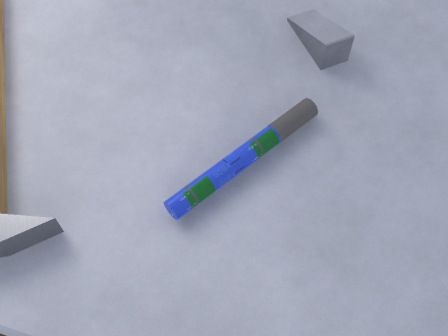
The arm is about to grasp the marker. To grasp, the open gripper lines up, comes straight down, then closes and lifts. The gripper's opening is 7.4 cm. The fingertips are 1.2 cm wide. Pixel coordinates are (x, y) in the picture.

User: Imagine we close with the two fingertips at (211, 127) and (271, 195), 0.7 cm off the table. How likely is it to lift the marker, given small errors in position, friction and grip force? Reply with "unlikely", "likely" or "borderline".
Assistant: likely
